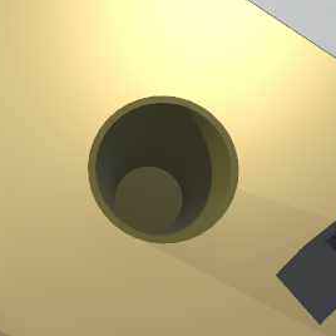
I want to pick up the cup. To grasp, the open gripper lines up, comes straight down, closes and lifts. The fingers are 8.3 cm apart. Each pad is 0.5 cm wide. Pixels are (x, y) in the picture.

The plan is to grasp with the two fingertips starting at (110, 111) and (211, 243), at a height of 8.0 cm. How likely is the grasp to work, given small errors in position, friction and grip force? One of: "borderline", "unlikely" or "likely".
likely
